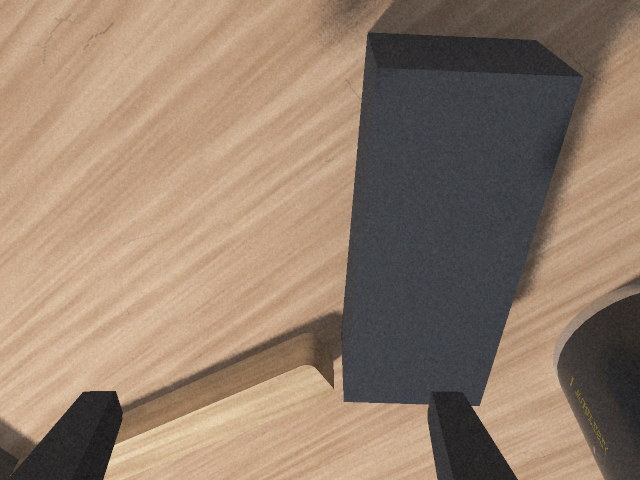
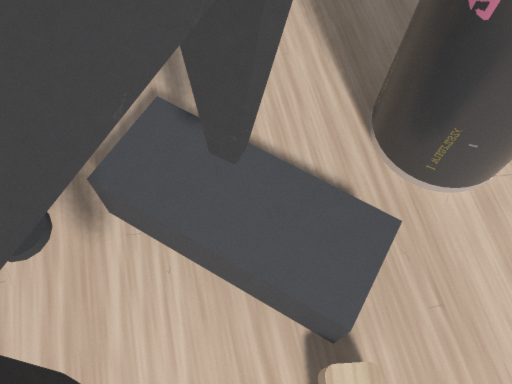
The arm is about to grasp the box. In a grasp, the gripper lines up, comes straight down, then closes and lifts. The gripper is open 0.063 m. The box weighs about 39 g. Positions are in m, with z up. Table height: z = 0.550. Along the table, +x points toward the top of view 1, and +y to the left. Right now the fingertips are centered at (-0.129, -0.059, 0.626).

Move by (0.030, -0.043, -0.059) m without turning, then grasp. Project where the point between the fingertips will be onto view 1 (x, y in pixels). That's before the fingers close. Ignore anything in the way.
(448, 147)

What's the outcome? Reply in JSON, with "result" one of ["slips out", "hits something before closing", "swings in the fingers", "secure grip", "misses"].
{"result": "secure grip"}

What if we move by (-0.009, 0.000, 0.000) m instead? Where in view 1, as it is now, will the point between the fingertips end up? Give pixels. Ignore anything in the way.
(277, 429)

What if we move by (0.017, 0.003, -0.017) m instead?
(259, 285)

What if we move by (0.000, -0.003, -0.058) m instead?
(299, 241)

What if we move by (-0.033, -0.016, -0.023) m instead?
(345, 413)

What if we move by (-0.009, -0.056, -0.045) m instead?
(486, 293)

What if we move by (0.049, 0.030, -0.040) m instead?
(139, 100)

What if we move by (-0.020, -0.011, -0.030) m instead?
(324, 362)
